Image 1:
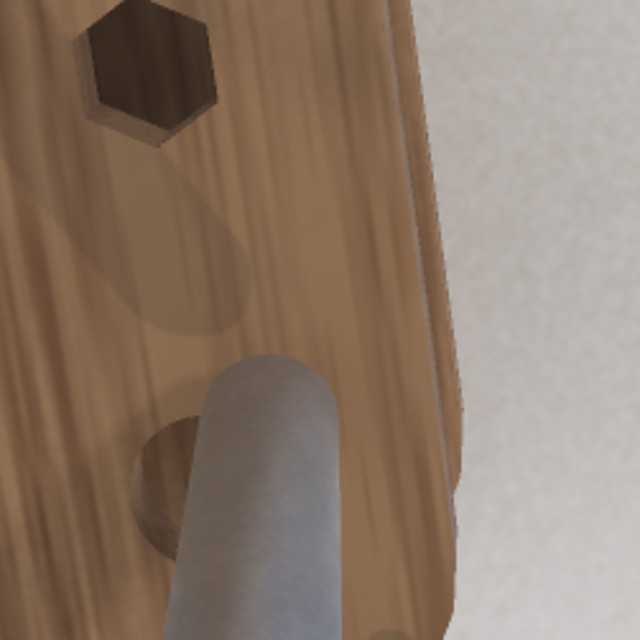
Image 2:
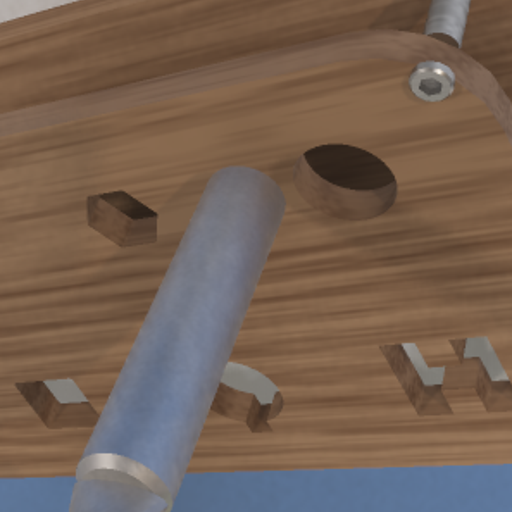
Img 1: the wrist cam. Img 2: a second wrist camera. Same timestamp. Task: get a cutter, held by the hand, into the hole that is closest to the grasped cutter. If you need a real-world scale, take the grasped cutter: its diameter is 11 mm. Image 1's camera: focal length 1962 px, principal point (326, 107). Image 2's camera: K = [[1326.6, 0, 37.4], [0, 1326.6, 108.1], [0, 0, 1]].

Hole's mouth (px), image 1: (212, 494)
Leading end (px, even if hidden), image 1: (269, 414)
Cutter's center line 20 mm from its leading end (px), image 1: (261, 521)
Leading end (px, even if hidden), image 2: (247, 193)
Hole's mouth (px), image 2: (344, 183)
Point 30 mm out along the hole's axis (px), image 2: (297, 349)
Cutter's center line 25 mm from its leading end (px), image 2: (194, 320)
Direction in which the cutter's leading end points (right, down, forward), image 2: [0.38, -0.57, 0.73]
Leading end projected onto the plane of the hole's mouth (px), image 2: (261, 155)
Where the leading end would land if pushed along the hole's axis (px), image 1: (280, 381)
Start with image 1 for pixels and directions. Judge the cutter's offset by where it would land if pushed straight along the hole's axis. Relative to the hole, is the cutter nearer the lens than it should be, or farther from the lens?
Nearer
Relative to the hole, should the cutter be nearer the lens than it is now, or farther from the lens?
Farther
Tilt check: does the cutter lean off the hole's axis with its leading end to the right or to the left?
Left
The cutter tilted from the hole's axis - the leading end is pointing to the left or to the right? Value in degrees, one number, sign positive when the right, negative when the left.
-5
